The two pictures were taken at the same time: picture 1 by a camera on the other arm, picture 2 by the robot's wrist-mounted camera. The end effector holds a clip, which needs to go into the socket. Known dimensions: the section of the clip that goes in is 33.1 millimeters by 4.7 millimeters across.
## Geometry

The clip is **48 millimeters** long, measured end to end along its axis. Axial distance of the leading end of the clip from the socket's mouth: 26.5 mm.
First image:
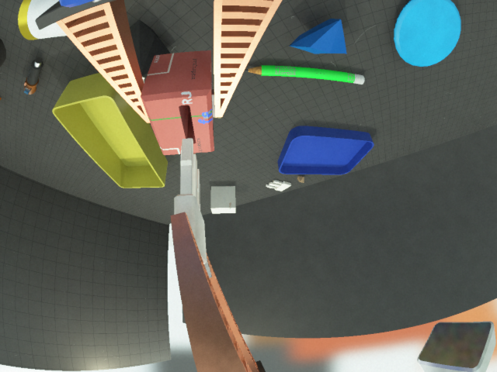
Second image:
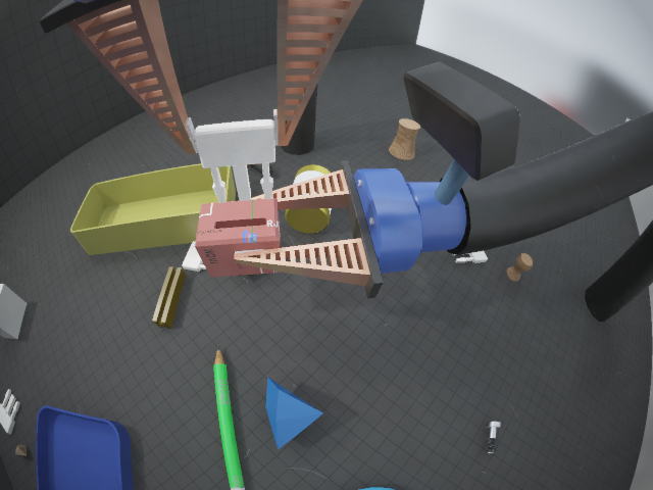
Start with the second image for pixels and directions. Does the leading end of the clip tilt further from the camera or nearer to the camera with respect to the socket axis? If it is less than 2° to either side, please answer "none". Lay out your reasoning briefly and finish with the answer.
If it were straight, the clip would be seen about 45° from end-on
It's seen about 45° from end-on
Its back end leans 45 - 45 = 0°
=> none
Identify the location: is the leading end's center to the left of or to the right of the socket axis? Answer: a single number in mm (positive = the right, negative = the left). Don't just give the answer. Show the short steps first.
Leading end at (245, 198), socket at (239, 223)
Gap along the axis ≈ 26.5 mm
Pushed straight in, it lands at (251, 226)
Its miss has a component of 10.1 px to the right
Scale that way ≈ 1.54 px/mm
Offset = 10.1 / 1.54 = 6.6 mm
=> 6.6
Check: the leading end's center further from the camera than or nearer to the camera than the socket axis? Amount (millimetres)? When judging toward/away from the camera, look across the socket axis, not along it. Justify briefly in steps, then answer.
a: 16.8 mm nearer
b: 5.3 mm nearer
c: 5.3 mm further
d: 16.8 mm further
The second image: leading end at (245, 198), socket at (239, 223)
The first image: leading end at (191, 157), socket at (188, 126)
Let g be the gap along the axis, d the offset away from the second image's camera, and s the offset to the right in the second image
s ≈ 6.5 mm
In the second image it looks 12.9 mm out along the axis: 0.64 g + 0.76 d - 0.02 s = 12.9
In the first image it looks 2.5 mm across the axis (right is positive): -0.93 d - 0.37 s = 2.5
Solving: g = 26.6 mm, d = -5.3 mm
=> b
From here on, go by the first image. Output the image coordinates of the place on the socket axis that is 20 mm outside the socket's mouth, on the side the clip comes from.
(186, 155)
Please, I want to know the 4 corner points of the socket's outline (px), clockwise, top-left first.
(178, 105), (189, 104), (196, 143), (187, 144)
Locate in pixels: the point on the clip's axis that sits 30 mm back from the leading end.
(191, 217)
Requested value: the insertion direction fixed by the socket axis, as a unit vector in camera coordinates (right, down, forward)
[-0.12, -0.90, 0.41]
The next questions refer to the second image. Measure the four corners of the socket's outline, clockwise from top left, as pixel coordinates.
(214, 221), (266, 217), (266, 224), (214, 228)
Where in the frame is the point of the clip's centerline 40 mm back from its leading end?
(235, 140)
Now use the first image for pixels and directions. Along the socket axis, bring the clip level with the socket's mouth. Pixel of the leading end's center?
(193, 117)
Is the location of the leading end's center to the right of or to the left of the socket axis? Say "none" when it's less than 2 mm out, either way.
Right
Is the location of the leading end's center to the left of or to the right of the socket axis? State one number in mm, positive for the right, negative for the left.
2.6
